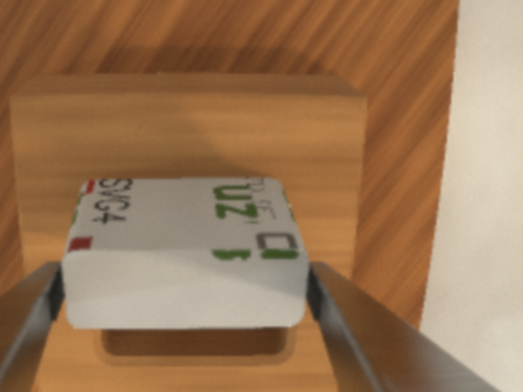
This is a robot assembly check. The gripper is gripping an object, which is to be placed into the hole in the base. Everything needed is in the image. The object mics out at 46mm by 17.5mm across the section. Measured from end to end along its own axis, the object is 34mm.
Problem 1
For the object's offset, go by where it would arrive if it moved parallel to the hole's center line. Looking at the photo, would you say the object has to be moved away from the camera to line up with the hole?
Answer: Yes

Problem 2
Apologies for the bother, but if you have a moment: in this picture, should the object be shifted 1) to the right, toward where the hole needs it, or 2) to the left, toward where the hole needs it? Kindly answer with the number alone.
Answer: 1

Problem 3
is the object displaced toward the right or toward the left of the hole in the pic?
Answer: toward the left

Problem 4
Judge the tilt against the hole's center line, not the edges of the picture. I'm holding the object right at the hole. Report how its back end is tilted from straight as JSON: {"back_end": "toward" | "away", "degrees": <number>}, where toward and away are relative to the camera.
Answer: {"back_end": "away", "degrees": 5}

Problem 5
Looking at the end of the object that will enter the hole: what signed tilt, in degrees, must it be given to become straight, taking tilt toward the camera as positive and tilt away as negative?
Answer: -5°

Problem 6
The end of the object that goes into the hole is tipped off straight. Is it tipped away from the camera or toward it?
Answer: toward
